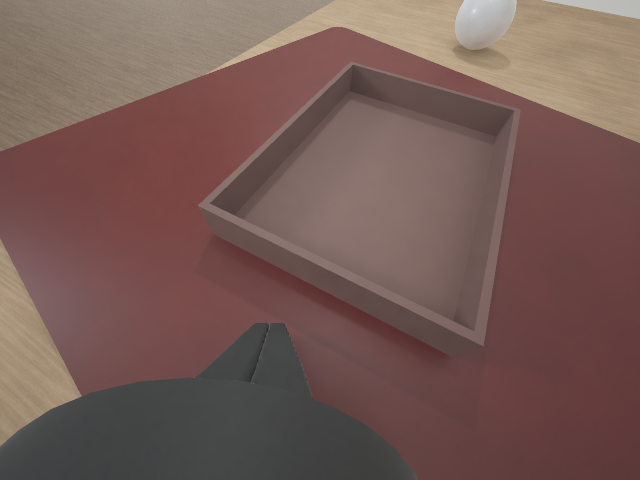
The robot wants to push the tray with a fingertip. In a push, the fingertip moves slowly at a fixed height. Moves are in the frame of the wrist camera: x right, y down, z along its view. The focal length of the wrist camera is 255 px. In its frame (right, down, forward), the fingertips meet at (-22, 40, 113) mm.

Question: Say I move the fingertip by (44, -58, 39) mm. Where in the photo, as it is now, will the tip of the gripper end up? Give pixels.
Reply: (355, 211)

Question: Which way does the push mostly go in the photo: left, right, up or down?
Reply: up

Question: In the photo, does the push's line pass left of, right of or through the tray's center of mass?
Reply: Through it

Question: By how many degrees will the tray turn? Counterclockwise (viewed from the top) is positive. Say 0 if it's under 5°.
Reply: 0

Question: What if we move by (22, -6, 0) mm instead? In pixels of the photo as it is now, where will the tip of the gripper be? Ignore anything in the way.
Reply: (318, 316)
